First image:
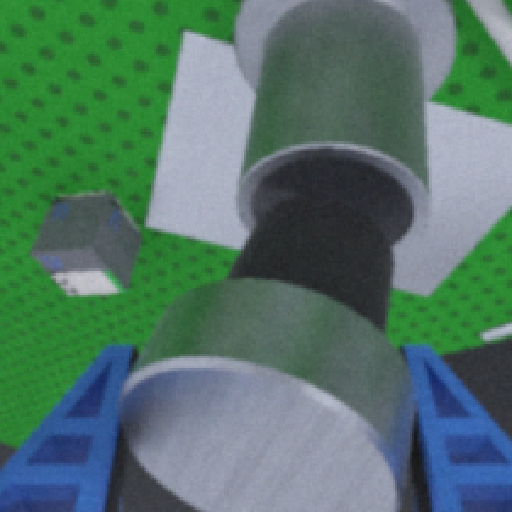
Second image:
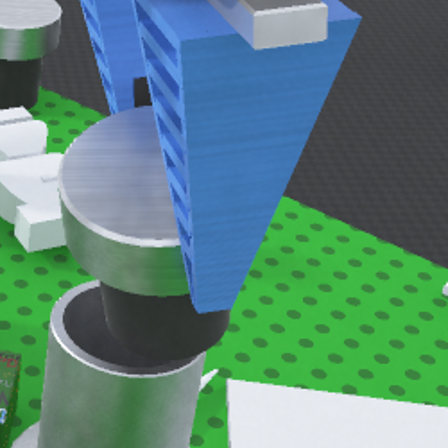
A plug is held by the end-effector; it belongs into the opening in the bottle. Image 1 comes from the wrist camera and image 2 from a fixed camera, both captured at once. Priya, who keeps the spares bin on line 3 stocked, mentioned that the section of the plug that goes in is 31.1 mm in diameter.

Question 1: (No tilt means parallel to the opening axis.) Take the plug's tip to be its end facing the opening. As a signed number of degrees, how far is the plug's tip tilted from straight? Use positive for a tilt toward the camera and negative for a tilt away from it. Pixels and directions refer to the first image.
-12°
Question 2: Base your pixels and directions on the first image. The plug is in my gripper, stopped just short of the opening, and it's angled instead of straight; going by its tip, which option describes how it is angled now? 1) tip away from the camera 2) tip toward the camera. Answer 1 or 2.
1
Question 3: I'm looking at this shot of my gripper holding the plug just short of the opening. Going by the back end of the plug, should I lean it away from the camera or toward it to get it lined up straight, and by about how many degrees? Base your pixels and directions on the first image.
Away from the camera, 12°
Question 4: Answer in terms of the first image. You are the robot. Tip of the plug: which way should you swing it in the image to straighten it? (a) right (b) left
b
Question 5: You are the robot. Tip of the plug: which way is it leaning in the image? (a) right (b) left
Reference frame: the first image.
a
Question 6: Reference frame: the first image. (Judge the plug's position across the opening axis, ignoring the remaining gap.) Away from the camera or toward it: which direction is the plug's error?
Away from the camera.
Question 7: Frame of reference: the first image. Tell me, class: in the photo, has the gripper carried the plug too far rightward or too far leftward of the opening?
It has carried it too far leftward.
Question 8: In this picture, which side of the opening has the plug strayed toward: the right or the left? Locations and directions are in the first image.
It has strayed toward the left.
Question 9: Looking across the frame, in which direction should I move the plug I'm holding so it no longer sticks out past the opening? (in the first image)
To the right.
